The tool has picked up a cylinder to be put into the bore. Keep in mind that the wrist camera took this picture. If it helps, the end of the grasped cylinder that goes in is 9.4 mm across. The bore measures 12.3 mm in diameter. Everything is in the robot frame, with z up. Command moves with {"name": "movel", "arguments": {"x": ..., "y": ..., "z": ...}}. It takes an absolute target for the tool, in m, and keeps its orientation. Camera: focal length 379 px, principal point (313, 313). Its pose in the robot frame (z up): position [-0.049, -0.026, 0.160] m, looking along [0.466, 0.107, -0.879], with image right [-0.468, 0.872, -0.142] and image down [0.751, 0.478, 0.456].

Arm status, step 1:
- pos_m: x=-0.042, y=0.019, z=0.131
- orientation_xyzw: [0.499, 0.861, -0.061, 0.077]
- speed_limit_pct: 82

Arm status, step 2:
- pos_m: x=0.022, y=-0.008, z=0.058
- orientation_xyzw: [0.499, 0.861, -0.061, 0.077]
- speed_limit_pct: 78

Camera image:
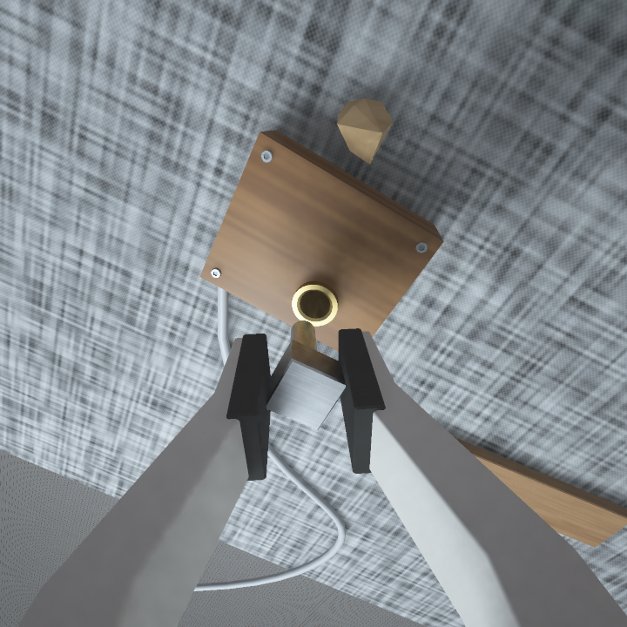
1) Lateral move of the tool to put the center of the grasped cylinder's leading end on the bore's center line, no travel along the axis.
{"name": "movel", "arguments": {"x": 0.014, "y": -0.008, "z": 0.058}}

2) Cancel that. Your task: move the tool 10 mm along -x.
{"name": "movel", "arguments": {"x": 0.012, "y": -0.008, "z": 0.058}}

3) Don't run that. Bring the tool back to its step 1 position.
{"name": "movel", "arguments": {"x": -0.042, "y": 0.019, "z": 0.131}}

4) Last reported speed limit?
78%
